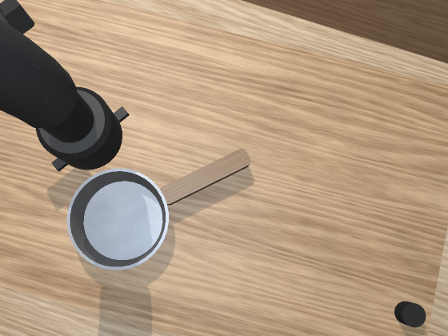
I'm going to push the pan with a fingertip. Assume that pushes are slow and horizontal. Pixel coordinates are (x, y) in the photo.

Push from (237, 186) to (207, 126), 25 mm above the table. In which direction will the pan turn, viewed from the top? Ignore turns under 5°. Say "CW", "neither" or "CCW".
CCW
